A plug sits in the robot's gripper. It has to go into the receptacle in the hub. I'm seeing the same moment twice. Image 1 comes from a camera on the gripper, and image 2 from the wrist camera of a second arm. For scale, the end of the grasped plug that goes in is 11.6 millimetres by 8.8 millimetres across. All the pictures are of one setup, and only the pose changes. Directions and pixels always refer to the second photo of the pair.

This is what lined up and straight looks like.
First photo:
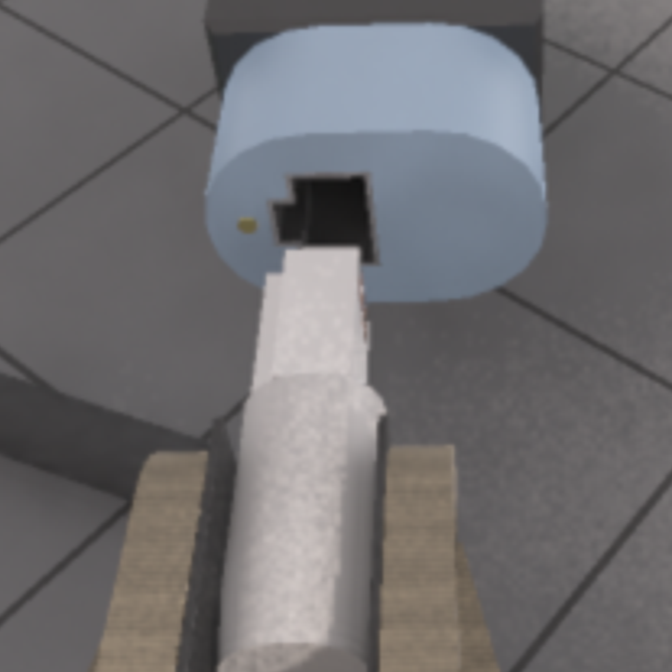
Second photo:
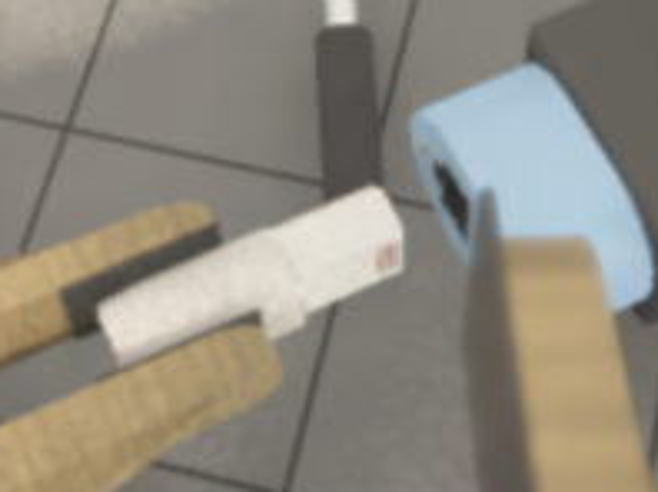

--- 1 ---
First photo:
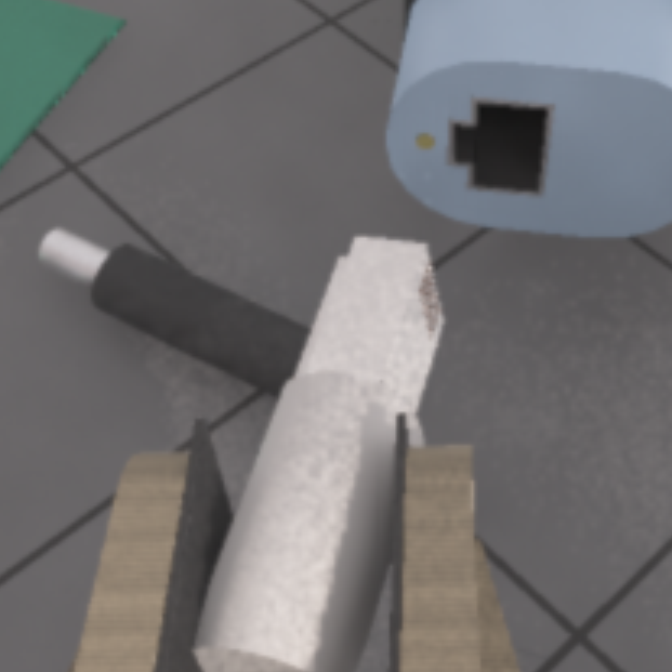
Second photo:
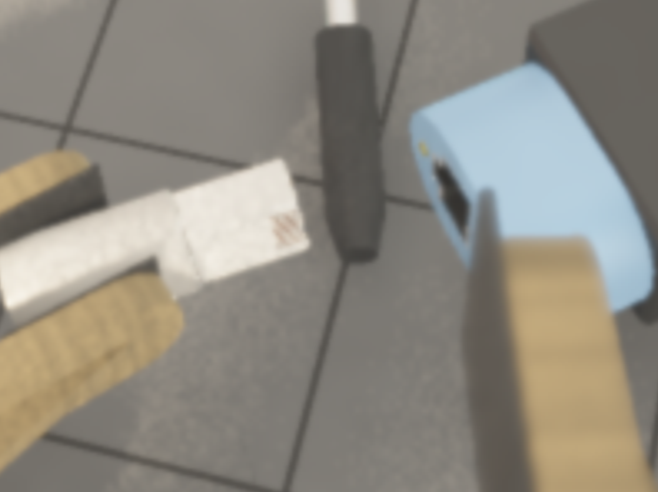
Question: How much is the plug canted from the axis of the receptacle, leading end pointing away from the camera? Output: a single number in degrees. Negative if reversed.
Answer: -6
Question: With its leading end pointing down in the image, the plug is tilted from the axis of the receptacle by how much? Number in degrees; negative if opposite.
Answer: 5
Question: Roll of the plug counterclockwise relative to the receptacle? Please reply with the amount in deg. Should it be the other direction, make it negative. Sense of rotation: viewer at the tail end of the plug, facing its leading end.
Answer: 9
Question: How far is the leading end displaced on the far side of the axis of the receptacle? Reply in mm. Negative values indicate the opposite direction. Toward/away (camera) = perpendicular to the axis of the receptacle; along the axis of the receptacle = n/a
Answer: 3
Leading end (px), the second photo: x=295, y=203
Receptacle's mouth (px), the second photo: x=455, y=201
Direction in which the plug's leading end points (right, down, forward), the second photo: [0.95, -0.30, 0.05]
